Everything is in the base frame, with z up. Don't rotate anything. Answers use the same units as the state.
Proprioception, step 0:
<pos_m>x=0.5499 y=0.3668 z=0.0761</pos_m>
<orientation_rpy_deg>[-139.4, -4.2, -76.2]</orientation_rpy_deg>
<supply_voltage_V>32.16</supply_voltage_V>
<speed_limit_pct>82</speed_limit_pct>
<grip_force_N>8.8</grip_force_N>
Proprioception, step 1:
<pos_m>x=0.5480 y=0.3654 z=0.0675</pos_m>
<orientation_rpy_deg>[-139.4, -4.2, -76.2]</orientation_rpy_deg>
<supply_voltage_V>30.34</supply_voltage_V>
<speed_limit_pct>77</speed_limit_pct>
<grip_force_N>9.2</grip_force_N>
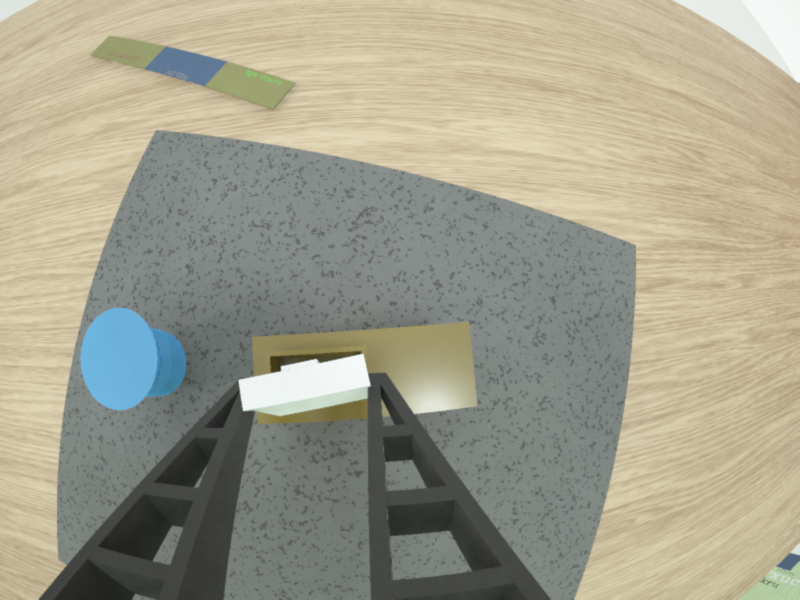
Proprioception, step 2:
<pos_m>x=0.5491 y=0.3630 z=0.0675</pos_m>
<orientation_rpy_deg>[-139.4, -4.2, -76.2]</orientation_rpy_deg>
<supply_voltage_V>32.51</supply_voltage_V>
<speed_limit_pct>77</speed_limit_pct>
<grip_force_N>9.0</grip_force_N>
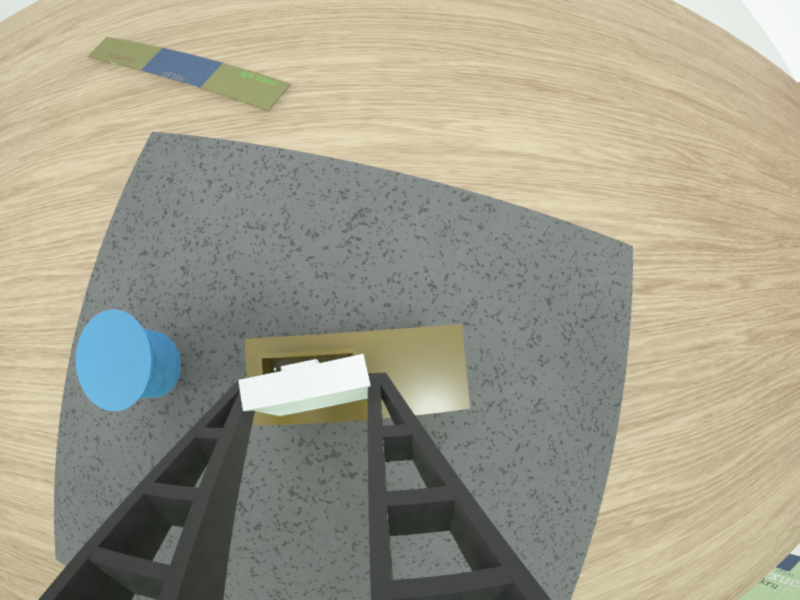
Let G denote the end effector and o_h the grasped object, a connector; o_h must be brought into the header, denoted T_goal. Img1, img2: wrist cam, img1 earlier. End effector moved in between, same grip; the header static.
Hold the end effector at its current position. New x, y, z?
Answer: x=0.5491 y=0.3630 z=0.0675
